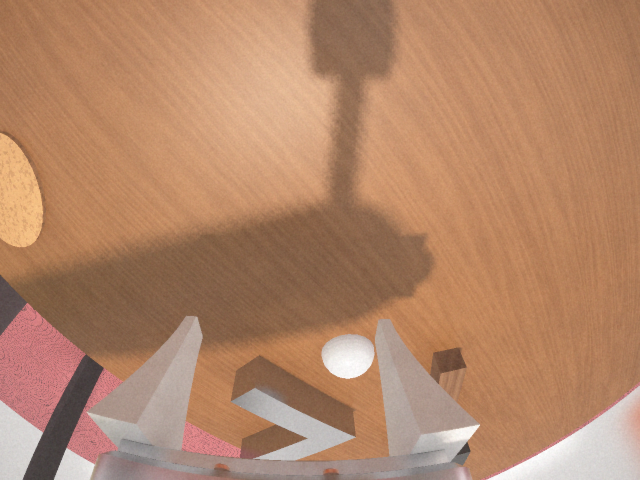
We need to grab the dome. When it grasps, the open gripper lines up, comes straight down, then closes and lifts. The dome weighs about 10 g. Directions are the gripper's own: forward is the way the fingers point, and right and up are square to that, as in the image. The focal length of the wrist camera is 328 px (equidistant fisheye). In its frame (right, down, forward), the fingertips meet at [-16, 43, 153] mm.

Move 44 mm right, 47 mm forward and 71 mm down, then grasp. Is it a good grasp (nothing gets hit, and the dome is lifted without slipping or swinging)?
Yes.

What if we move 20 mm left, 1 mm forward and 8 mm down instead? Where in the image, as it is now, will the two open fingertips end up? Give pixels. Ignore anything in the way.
[167, 332] and [334, 339]

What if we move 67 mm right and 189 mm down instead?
[322, 470] and [415, 462]

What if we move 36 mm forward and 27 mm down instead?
[222, 317] and [361, 319]

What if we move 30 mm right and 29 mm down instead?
[263, 366] and [420, 362]

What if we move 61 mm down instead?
[221, 394] and [362, 397]

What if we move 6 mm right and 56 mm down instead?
[228, 391] and [372, 392]

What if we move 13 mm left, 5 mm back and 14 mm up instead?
[166, 310] and [355, 315]
